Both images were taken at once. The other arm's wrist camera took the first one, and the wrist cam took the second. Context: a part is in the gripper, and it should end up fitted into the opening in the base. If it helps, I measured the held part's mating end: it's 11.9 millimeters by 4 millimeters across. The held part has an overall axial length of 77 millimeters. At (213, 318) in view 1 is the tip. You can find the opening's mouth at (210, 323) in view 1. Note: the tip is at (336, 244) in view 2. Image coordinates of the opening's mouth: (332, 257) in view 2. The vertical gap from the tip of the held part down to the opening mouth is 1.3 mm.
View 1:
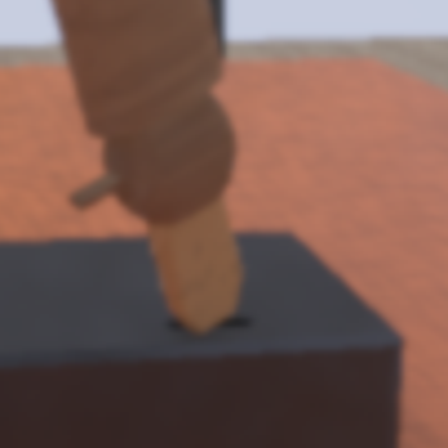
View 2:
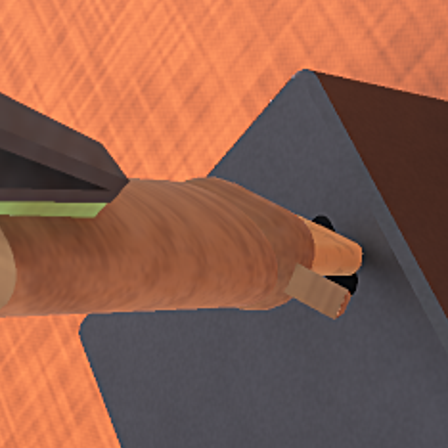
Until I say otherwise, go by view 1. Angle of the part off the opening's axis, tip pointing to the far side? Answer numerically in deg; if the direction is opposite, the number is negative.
15

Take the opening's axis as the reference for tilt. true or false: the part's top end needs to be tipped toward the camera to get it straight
false
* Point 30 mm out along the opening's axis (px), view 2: (138, 228)

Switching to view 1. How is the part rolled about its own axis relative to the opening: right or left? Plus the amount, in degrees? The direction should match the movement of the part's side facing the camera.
Right, 27 degrees

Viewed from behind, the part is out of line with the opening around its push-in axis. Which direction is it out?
Counterclockwise
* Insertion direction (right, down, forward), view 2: [0.85, 0.10, 0.51]

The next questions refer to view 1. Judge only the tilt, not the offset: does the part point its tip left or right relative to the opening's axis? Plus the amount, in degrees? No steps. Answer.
Right, 14 degrees
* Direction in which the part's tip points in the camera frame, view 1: [0.22, 0.85, 0.48]

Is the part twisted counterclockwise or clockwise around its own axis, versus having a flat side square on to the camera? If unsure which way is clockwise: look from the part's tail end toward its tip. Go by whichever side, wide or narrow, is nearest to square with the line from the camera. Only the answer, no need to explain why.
Counterclockwise
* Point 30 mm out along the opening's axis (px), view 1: (214, 100)
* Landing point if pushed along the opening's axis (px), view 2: (344, 245)
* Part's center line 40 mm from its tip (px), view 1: (141, 43)
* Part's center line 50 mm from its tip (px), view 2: (102, 241)

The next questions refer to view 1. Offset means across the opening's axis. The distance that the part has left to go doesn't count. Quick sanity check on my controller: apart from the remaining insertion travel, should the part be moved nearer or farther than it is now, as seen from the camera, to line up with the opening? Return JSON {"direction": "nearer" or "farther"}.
{"direction": "farther"}

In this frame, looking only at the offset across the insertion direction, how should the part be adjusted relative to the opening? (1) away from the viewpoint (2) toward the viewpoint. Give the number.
1
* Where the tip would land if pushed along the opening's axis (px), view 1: (213, 328)

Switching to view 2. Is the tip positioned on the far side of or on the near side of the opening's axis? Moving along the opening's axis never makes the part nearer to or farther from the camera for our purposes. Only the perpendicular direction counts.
Near side

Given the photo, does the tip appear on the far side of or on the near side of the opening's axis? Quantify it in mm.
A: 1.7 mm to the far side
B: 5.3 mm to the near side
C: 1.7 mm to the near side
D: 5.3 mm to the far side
C
